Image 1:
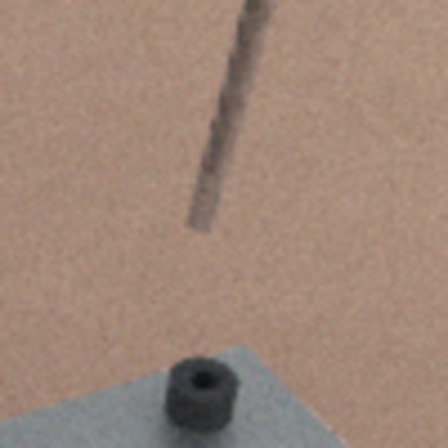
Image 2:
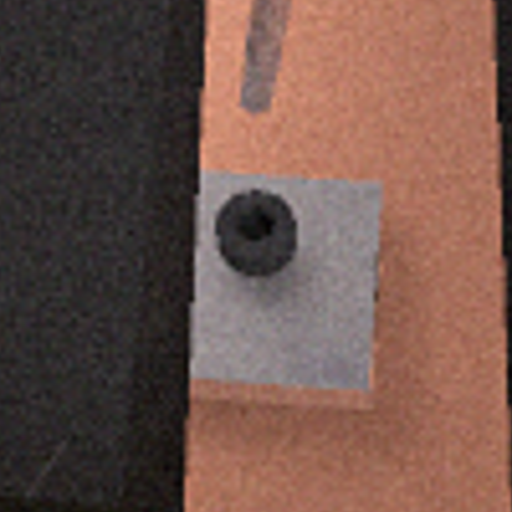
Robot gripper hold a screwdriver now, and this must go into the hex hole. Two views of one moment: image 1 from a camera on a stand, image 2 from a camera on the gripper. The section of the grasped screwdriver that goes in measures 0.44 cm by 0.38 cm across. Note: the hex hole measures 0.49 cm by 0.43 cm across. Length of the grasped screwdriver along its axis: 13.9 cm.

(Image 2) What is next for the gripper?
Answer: Swing the screwdriver's upper end 6° to the left, pivoting on its tip. Turn it 3° clockwise, as seen from its upper end. Shift the screwdriver 1 mm to the left and 7 mm toward the viewer. Then guide it straight in.
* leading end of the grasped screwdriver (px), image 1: (199, 226)
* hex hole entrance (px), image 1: (204, 378)
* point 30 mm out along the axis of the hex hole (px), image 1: (234, 215)
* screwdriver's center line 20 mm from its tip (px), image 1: (230, 109)
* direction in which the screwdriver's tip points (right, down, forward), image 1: [-0.14, 0.78, 0.61]
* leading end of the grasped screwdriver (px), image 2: (255, 101)
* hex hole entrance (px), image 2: (255, 224)
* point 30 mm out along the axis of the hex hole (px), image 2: (245, 128)
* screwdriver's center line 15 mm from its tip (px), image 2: (264, 44)
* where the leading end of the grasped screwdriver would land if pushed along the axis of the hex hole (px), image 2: (261, 176)
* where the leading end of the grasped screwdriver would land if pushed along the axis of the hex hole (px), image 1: (177, 350)
